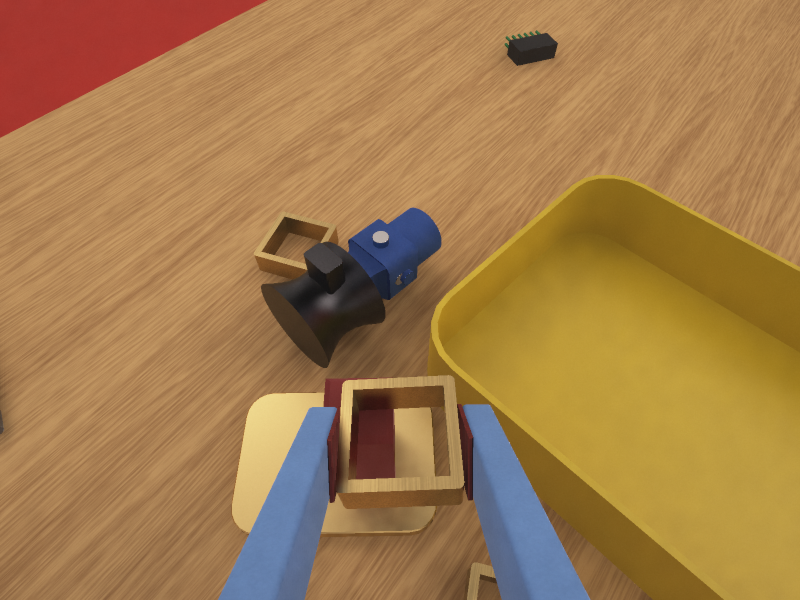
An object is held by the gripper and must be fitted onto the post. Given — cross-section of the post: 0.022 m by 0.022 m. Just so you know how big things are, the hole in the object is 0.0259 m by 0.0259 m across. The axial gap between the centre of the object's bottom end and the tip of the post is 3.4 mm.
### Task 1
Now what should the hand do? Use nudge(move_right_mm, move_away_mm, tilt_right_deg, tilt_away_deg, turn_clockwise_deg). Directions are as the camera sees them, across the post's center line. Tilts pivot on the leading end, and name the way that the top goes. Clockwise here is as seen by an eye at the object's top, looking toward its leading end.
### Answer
nudge(-11.8, 15.9, 3, -6, 0)

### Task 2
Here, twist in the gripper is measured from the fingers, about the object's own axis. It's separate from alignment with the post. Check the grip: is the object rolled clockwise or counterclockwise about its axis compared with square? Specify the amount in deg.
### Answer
0°

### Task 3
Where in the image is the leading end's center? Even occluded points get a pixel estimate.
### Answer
(402, 449)

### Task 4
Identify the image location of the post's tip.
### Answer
(357, 407)

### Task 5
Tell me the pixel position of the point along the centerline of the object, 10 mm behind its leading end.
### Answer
(399, 434)

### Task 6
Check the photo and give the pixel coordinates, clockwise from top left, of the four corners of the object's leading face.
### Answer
(349, 401), (453, 396), (463, 505), (342, 509)

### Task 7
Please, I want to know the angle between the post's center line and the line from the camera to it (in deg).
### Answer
23

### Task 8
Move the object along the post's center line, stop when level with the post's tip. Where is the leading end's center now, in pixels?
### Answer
(402, 452)

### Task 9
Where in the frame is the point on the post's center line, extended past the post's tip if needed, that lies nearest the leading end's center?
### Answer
(356, 403)
